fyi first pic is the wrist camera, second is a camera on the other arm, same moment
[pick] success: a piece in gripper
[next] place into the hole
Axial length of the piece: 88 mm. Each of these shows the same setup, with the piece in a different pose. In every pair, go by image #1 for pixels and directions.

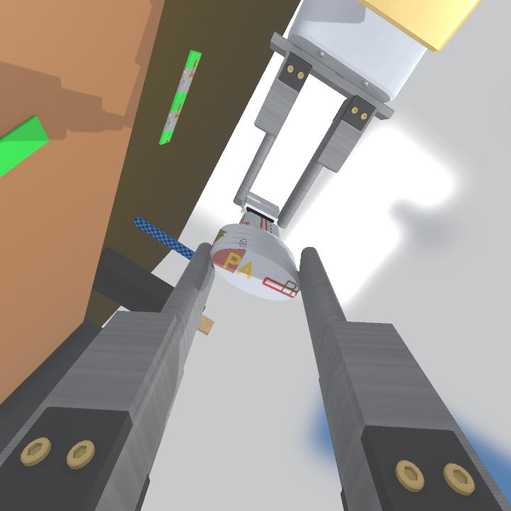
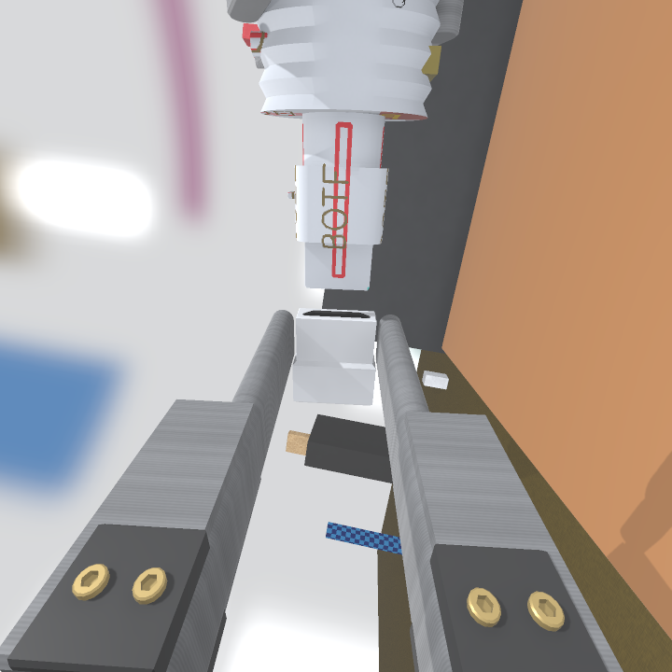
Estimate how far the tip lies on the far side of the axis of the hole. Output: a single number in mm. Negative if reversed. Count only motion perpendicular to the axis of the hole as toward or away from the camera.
0

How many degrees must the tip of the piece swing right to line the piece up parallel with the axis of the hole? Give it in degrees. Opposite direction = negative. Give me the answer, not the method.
0

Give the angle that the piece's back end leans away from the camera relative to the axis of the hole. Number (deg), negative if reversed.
0

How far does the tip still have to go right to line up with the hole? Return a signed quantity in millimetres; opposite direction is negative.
0

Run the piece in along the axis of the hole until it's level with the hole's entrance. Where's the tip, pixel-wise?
[259, 216]

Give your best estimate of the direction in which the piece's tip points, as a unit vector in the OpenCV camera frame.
[0.04, -0.44, 0.90]

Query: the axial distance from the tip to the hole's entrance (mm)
11 mm

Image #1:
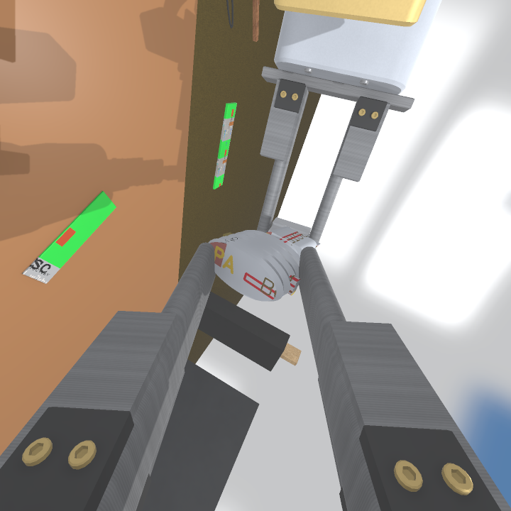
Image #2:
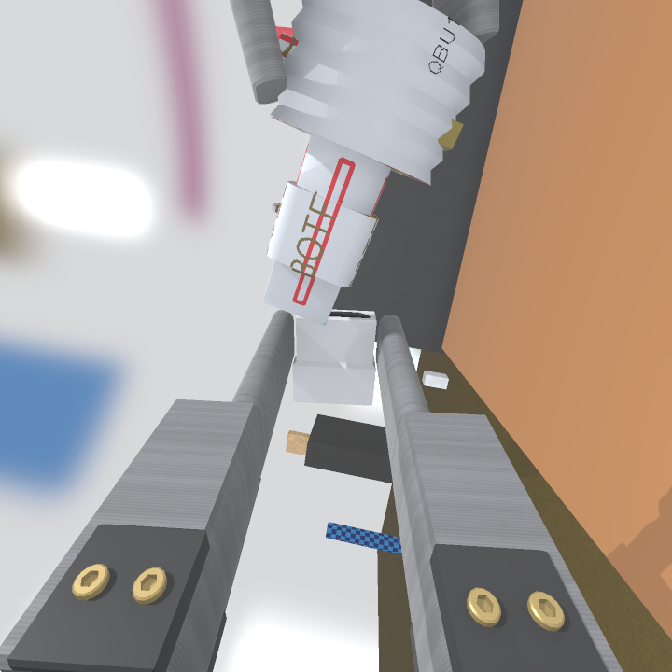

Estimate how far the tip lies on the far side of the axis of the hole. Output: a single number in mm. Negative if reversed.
-11

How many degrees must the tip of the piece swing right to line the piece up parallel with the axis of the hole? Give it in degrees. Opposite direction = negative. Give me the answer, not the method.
-19

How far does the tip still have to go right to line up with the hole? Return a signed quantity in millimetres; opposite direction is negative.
-15

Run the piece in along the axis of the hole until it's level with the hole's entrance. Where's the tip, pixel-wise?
[306, 236]

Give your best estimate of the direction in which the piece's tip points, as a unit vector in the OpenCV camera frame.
[0.56, -0.24, 0.79]

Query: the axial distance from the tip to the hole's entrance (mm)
4 mm

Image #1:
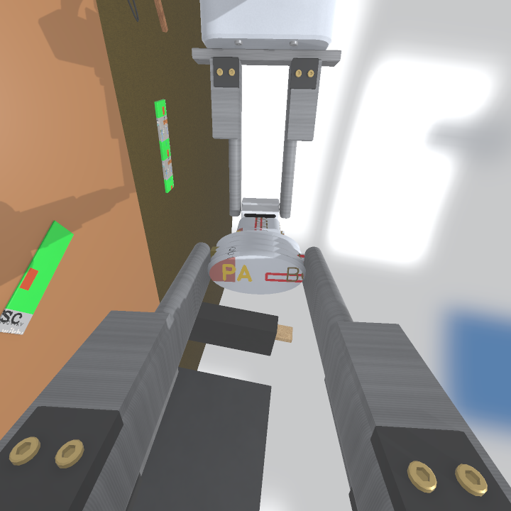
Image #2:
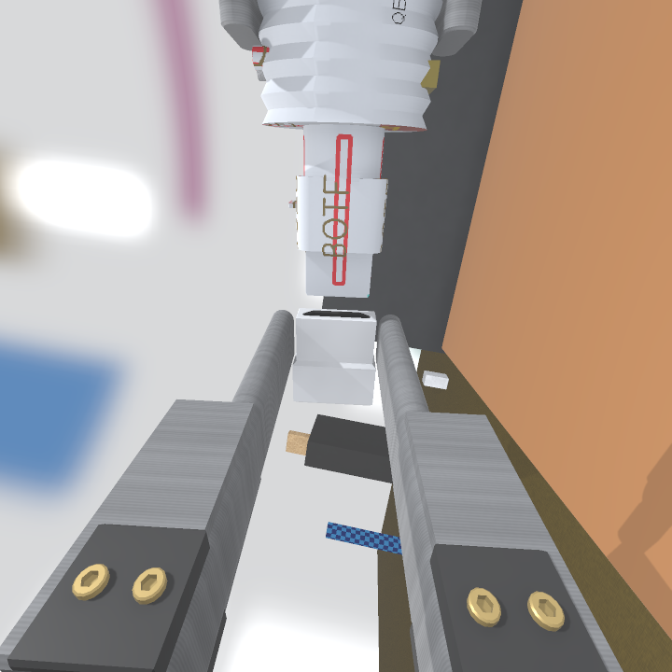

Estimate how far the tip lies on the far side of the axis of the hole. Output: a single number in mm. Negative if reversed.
0

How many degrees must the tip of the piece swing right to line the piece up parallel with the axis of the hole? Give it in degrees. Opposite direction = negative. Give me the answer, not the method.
0

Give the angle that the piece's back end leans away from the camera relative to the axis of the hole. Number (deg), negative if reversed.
0

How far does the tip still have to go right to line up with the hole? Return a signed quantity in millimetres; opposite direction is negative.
0

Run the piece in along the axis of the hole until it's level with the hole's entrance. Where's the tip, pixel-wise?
[259, 217]

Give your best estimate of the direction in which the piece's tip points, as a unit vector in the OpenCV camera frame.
[0.04, -0.44, 0.90]

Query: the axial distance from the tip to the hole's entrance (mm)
8 mm
